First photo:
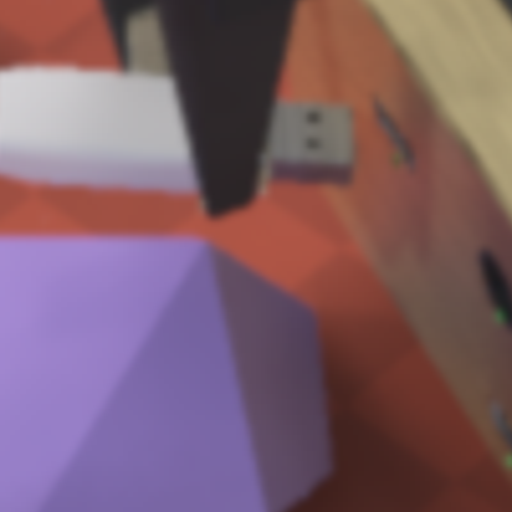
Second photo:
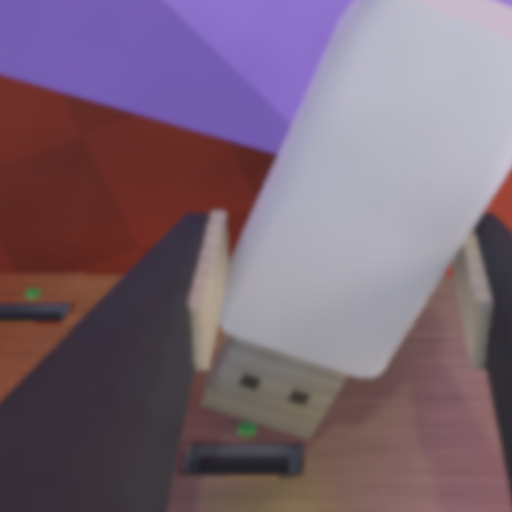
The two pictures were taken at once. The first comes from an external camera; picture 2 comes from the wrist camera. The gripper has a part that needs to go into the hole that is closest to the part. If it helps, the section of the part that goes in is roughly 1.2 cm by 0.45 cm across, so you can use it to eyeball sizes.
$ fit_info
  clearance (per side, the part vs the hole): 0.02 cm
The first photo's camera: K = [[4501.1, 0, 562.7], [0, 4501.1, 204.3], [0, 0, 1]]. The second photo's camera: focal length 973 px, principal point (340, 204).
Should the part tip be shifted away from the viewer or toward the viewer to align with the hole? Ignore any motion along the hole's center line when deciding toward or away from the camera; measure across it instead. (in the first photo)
toward

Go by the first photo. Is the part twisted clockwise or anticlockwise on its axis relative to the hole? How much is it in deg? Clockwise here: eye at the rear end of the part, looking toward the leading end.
1° anticlockwise

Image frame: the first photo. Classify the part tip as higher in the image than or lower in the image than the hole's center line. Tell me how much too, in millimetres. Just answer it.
0.4 mm higher

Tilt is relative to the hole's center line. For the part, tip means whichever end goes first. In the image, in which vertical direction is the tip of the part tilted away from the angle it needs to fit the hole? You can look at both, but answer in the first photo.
Down

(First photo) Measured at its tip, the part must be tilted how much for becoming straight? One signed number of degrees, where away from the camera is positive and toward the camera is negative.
+7°

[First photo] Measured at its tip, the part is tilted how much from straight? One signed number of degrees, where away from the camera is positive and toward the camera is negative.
-7°
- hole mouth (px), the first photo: (393, 133)
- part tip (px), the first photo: (352, 146)
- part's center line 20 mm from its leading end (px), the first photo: (207, 136)
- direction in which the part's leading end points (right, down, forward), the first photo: [0.99, 0.07, 0.16]
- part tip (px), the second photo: (257, 408)
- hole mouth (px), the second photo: (242, 459)
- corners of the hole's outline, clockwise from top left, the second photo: (187, 444), (301, 445), (298, 474), (180, 473)
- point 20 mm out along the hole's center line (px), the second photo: (234, 293)
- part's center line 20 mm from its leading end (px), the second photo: (329, 275)
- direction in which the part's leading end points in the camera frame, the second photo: [-0.38, 0.74, 0.55]
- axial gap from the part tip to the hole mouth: 5.6 mm
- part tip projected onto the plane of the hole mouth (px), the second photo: (259, 451)
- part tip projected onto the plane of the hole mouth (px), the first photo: (389, 131)

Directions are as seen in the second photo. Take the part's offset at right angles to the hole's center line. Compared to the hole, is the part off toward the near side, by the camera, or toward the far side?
Toward the far side, 1.1 mm.
